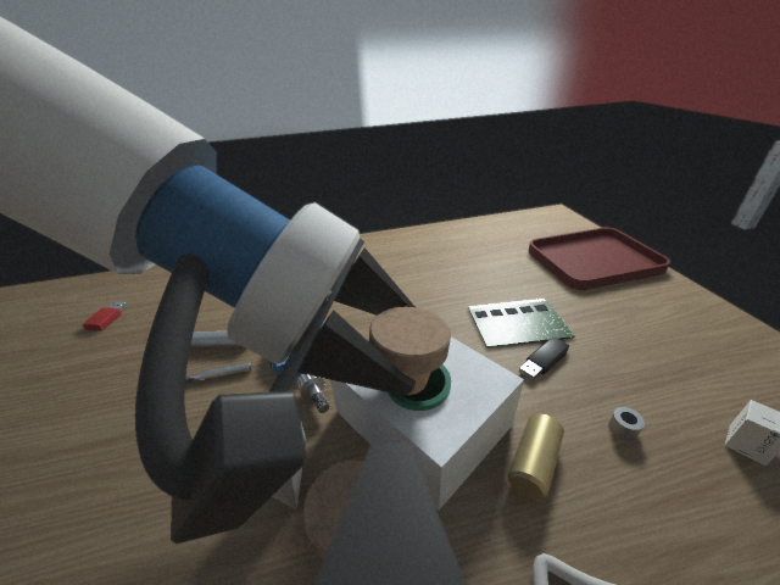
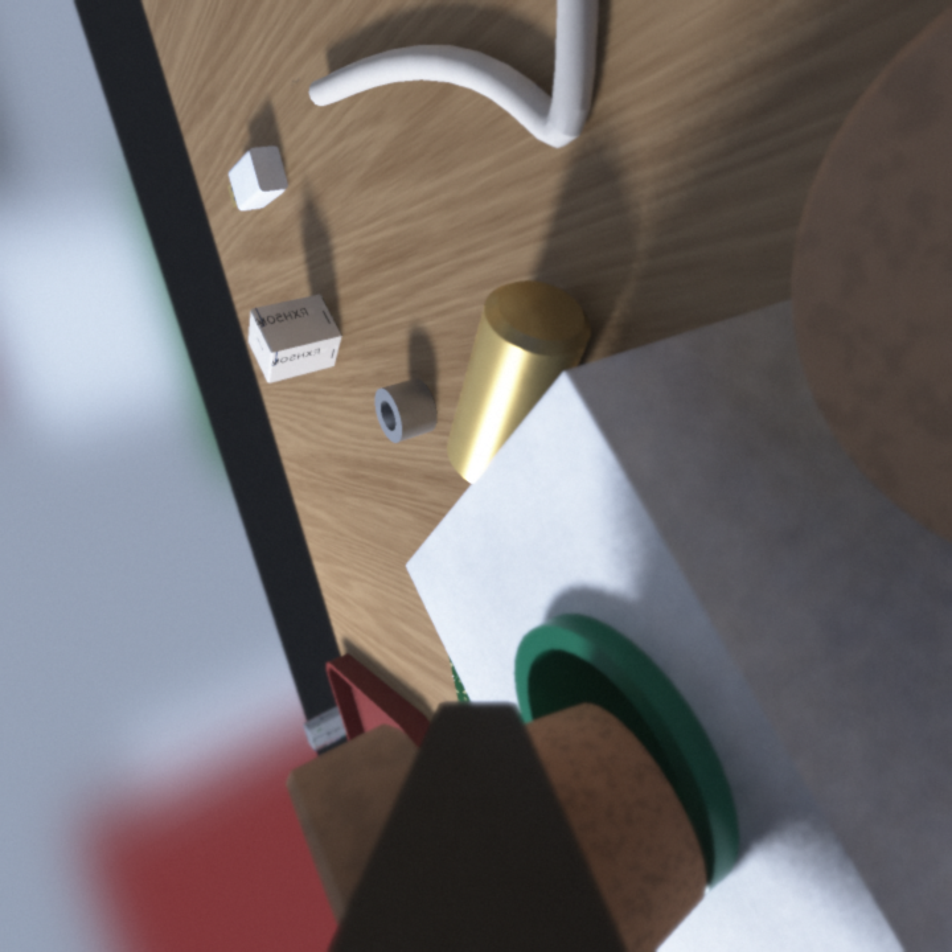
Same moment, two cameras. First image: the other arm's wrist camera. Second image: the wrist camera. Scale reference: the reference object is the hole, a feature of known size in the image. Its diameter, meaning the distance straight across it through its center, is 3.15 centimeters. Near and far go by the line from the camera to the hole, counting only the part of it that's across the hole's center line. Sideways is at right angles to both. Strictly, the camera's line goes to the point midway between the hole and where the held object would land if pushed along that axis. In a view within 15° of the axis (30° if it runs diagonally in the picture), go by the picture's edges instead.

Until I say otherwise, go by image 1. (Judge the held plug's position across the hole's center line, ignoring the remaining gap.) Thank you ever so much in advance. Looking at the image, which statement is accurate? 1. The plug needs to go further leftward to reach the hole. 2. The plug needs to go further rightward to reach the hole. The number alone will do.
2

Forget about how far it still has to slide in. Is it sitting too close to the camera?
Yes

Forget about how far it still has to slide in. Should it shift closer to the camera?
No

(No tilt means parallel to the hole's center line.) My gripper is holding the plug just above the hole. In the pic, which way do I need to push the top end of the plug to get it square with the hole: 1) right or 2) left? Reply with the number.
2

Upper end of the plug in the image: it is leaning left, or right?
right

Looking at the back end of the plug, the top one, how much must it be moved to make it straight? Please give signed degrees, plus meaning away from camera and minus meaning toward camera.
-4°
